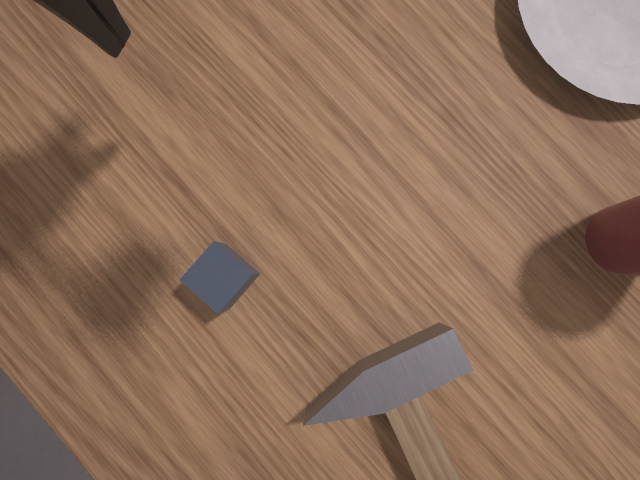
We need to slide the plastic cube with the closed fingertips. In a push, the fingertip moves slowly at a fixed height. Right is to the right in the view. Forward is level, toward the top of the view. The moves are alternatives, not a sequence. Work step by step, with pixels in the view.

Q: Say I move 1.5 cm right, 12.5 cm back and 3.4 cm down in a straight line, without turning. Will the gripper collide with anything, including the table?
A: Path of the gripper's tip: [120, 44] to [172, 303]
Height above the table: 8.6 cm to 5.2 cm
Nothing is in the way.
Answer: No

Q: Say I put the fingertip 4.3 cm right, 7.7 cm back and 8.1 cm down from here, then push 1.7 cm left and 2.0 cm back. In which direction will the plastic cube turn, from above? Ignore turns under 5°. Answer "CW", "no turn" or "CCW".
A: Center of mass: [222, 276]
Path: [243, 225] to [217, 255]
Looking along the push, its line passes 1.4 cm right of the center of mass.
Pushing on the right turns it counterclockwise.
Answer: CCW

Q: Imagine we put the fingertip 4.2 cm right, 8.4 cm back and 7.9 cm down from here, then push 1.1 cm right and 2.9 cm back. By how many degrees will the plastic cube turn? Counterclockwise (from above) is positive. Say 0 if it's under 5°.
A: Center of mass: [222, 276]
Path: [241, 235] to [257, 278]
Looking along the push, its line passes 1.9 cm left of the center of mass.
Pushing on the left turns it clockwise.
Answer: -23

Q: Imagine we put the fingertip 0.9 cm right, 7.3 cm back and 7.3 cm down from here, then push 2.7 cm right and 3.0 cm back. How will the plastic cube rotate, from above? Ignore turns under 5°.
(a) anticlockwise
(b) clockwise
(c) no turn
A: Center of mass: [222, 276]
Path: [188, 217] to [229, 262]
Looking along the push, its line passes 0.9 cm left of the center of mass.
Pushing on the left turns it clockwise.
Answer: b

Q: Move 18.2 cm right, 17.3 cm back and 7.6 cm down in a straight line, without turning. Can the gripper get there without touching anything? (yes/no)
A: Path of the gripper's tip: [120, 44] to [454, 371]
Height above the table: 8.6 cm to 1.0 cm
After 22.1 cm, a finger hits the hammer at [415, 347].
Answer: no

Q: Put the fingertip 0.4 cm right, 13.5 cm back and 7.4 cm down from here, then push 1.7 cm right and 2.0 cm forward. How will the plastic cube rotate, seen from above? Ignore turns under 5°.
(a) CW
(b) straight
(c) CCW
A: Center of mass: [222, 276]
Path: [179, 313] to [206, 282]
Looking along the push, its line passes 0.6 cm left of the center of mass.
Pushing on the left turns it clockwise.
Answer: a

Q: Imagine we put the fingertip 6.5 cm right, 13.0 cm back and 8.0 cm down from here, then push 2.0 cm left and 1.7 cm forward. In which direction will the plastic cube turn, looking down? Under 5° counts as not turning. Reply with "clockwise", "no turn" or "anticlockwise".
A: Center of mass: [222, 276]
Path: [275, 304] to [244, 277]
Looking along the push, its line passes 0.7 cm right of the center of mass.
Pushing on the right turns it counterclockwise.
Answer: anticlockwise

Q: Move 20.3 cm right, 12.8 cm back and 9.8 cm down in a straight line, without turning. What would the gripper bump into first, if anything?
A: Path of the gripper's tip: [120, 44] to [471, 299]
Height above the table: 8.6 cm to -1.2 cm
After 22.8 cm, a finger hits the table at [439, 276].
Answer: The table
